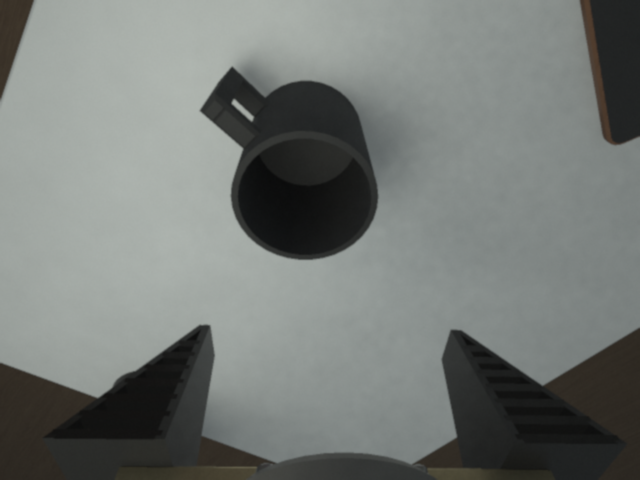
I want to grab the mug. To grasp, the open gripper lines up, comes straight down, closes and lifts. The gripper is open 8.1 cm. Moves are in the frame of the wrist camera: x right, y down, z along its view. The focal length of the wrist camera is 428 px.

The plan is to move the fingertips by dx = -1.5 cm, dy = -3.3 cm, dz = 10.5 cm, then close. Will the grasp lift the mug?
No.

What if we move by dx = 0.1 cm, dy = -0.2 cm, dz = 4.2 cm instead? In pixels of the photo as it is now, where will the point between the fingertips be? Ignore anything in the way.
(329, 315)

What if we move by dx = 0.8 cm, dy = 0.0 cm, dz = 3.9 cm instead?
(347, 321)

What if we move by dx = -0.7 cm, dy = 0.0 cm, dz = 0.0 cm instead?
(311, 342)

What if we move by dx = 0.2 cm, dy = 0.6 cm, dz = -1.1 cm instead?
(338, 370)
